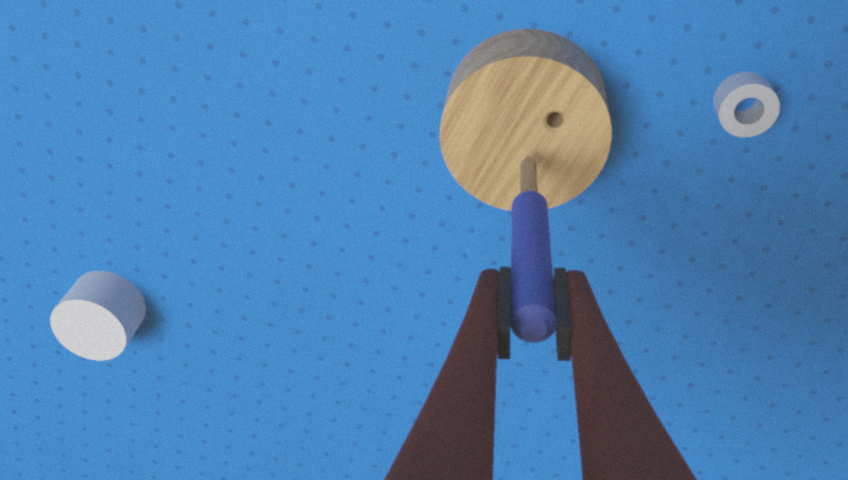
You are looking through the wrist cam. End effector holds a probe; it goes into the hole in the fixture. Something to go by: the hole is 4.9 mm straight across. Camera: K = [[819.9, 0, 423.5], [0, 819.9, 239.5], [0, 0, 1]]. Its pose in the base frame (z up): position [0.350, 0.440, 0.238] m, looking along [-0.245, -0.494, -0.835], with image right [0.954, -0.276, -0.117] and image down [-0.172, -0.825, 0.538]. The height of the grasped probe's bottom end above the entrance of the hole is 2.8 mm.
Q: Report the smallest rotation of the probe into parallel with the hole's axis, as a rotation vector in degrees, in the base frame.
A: [4, -2, 0]
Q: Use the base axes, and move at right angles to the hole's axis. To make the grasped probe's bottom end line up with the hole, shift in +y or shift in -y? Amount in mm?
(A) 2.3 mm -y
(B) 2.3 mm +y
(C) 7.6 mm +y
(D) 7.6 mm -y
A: C
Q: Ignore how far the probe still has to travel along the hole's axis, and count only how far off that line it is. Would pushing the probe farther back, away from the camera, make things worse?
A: Yes
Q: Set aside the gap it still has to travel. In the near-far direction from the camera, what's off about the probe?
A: It's too far from the camera.
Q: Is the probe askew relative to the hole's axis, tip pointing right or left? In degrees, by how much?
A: left, 1°
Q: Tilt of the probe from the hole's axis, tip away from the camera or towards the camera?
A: away
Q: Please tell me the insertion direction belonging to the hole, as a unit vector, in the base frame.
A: [0.00, 0.00, -1.00]
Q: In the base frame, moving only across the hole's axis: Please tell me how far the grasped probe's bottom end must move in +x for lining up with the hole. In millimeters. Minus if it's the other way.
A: 9.4
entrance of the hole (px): [555, 121]
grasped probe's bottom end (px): [527, 156]
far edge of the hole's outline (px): [555, 129]
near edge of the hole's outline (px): [555, 113]
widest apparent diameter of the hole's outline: 18 px
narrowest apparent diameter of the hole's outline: 16 px
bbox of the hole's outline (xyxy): [546, 113, 563, 129]
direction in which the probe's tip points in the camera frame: [0.10, -0.47, 0.88]
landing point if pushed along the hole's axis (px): [528, 151]
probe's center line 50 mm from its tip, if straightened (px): [525, 252]
